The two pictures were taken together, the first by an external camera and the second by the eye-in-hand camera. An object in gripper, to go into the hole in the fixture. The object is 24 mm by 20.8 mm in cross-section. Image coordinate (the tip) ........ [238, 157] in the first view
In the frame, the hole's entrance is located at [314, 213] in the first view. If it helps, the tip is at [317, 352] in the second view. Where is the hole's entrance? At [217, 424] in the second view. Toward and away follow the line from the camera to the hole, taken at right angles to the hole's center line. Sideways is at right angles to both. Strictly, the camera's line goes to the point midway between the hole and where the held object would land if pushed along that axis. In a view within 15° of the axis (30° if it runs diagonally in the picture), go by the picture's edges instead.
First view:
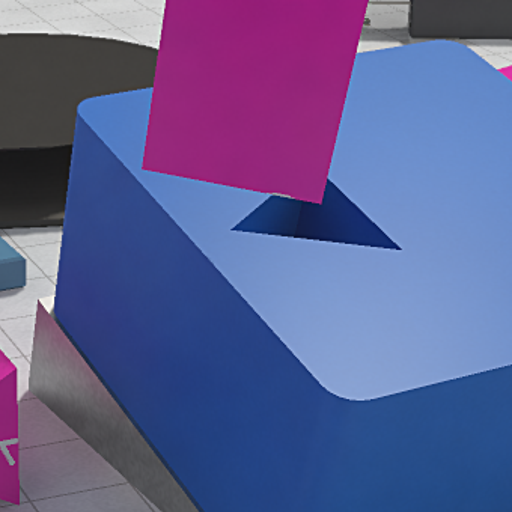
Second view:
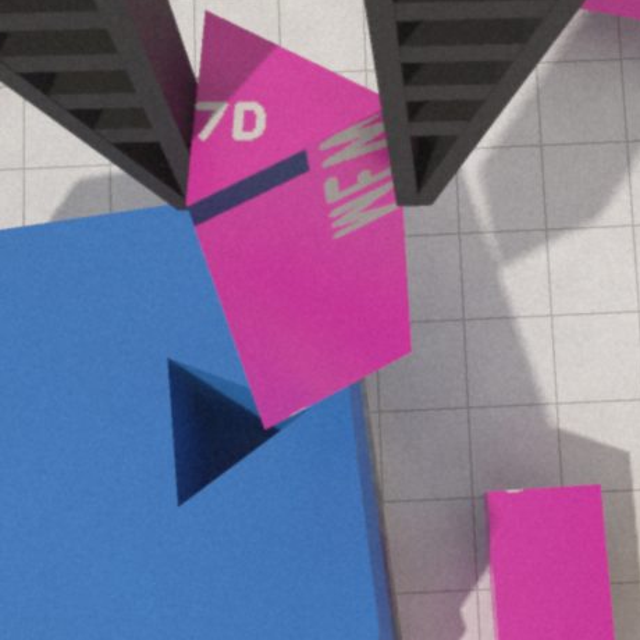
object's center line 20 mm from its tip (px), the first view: [263, 26]
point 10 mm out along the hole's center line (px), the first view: [328, 153]
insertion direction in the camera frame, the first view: [-0.07, 0.75, 0.66]
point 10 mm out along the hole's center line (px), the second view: [205, 403]
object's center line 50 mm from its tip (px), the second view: [279, 177]
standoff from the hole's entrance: 15 mm
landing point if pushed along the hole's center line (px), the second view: [328, 384]
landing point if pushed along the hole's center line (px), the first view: [221, 248]
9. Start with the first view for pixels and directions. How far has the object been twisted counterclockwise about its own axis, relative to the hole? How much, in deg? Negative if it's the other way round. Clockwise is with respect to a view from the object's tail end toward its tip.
-8
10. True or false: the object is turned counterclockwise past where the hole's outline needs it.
False
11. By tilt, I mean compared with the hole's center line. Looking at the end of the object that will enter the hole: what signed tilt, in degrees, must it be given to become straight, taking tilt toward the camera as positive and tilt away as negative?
4°
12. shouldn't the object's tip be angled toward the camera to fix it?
yes
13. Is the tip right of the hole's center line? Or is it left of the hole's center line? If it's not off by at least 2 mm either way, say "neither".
left
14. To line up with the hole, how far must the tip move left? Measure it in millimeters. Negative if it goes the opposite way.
-12
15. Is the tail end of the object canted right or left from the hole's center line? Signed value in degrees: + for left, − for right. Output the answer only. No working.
0
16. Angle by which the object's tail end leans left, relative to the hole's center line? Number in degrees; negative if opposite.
0
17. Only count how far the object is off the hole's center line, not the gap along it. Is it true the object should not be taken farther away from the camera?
No
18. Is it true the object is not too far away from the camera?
Yes
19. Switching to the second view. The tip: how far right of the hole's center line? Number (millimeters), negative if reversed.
18
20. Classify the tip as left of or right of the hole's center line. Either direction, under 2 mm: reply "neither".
right
